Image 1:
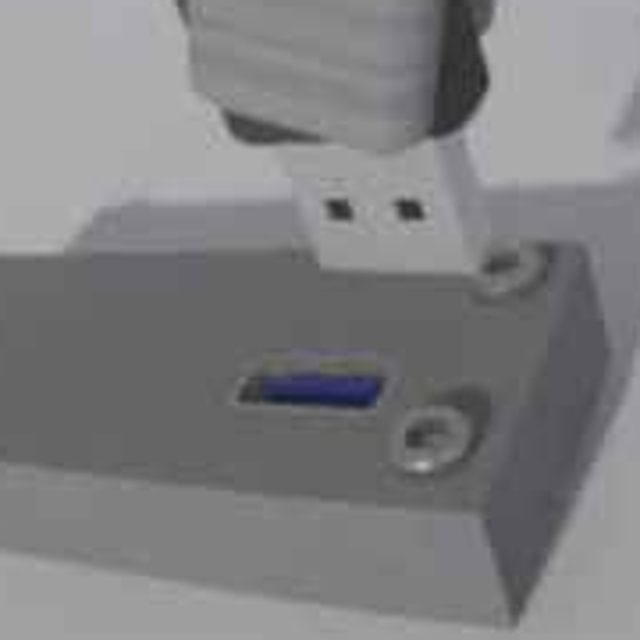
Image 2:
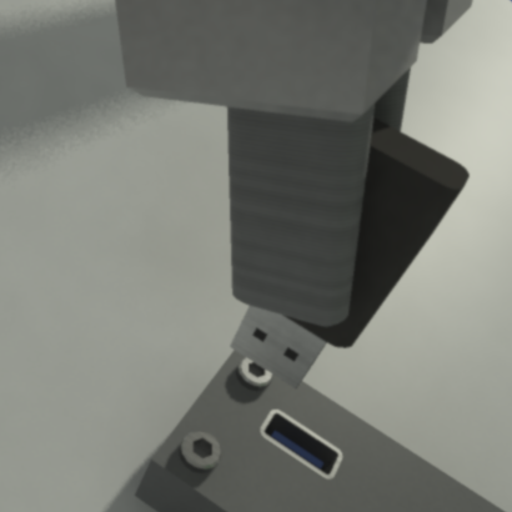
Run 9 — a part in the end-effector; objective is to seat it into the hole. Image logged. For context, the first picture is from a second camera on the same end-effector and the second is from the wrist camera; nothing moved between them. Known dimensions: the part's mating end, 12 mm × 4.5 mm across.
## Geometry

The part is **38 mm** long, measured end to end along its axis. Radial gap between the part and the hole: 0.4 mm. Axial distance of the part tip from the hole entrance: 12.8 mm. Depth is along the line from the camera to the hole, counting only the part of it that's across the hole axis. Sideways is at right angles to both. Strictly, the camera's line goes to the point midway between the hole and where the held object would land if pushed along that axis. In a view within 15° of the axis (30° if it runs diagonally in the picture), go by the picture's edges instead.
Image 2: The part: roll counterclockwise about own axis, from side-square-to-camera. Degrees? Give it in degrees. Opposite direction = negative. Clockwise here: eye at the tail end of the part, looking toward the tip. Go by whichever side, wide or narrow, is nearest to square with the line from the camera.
-4
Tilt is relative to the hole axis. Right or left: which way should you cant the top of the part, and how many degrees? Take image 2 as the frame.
Right, 2 degrees
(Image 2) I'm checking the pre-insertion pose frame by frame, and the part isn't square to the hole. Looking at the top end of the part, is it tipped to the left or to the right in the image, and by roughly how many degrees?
To the left, about 2°
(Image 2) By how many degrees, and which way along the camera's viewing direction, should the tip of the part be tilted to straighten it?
2° away from the camera
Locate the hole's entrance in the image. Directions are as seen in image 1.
[313, 384]
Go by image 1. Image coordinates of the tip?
[407, 254]
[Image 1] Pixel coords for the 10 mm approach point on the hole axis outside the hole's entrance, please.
[274, 288]
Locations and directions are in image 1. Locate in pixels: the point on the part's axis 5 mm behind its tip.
[388, 197]
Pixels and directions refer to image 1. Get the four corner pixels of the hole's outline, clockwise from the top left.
[260, 360], [395, 365], [372, 410], [233, 402]
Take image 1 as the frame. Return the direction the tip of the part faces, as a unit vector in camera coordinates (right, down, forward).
[0.38, 0.80, 0.46]
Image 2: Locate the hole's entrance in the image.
[301, 443]
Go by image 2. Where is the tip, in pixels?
[267, 360]
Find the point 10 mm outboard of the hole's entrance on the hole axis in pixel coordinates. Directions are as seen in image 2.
[327, 412]
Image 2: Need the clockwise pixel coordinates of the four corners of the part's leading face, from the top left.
[241, 331], [306, 372], [295, 390], [228, 347]
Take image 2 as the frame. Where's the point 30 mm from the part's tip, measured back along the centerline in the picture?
[358, 201]
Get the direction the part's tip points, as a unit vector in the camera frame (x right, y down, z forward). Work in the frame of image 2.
[-0.27, 0.65, 0.71]
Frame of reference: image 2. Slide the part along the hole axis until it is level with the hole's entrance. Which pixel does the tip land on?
[240, 404]
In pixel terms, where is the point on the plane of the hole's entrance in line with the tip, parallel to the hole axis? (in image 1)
[450, 387]
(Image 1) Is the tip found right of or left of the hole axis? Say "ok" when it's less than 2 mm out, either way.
right
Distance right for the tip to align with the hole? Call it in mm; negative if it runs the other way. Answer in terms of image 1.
-10.1
